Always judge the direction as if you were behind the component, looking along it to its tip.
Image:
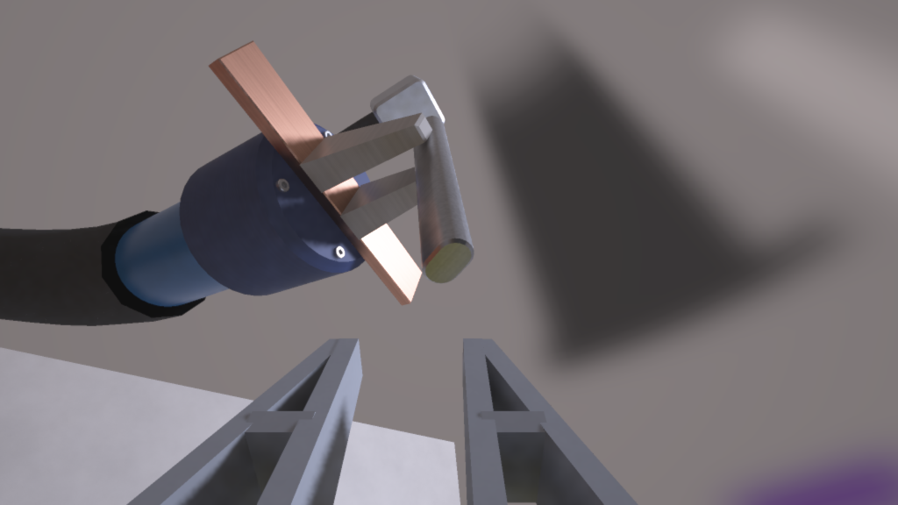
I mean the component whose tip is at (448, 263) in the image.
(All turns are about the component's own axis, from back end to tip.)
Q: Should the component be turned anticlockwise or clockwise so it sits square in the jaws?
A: Anticlockwise
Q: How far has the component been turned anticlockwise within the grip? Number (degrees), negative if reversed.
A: -25
